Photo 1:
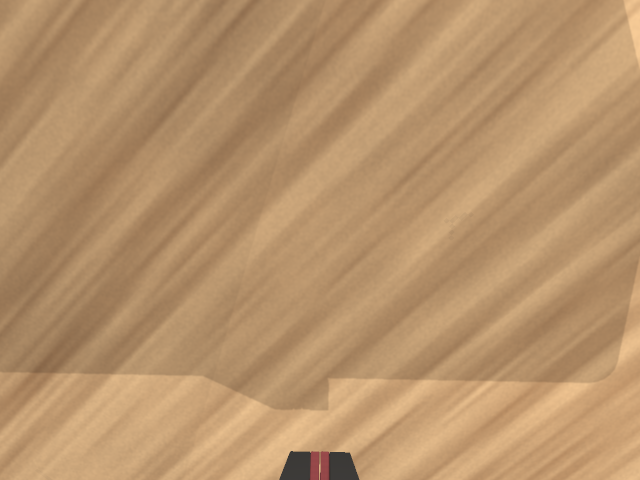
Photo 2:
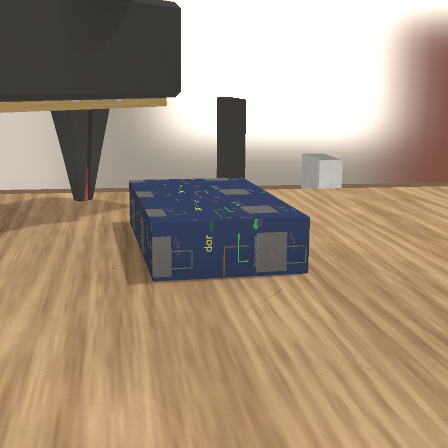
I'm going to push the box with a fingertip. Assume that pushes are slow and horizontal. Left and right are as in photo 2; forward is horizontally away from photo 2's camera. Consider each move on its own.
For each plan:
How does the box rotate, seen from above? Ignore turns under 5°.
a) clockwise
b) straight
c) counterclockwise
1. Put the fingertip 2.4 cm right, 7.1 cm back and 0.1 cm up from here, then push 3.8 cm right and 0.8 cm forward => b
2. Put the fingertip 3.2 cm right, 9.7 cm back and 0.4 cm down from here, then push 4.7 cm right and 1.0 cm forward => c
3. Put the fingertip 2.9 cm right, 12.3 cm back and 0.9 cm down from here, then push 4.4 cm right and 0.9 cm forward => c
